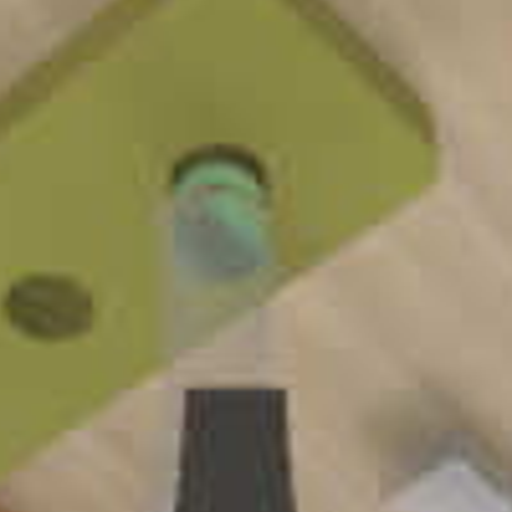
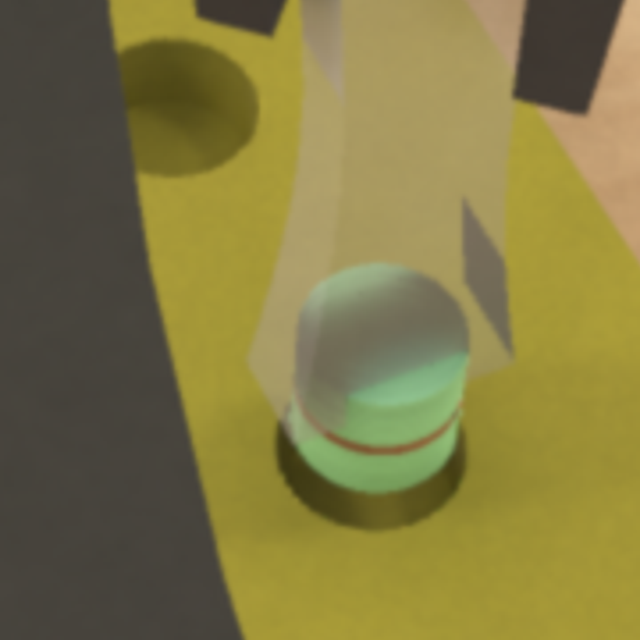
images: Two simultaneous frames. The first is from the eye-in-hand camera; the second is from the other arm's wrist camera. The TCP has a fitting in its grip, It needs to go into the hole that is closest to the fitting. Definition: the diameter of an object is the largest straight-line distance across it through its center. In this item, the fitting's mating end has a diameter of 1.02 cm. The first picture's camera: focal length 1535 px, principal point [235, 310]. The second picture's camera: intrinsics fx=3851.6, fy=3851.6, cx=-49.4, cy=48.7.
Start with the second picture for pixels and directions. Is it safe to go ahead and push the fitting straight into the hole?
Yes. It's lined up and straight, so slide it straight in.
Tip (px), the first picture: [218, 197]
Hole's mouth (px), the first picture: [218, 184]
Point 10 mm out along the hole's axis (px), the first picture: [218, 237]
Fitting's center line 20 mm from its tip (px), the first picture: [217, 310]
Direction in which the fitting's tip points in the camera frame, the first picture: [0.00, -0.66, 0.75]
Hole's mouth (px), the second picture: [370, 448]
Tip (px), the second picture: [373, 425]
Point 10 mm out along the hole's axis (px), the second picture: [381, 355]
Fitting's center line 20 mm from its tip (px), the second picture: [394, 230]
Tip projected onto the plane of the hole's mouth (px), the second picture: [370, 448]
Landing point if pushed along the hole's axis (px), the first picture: [218, 184]
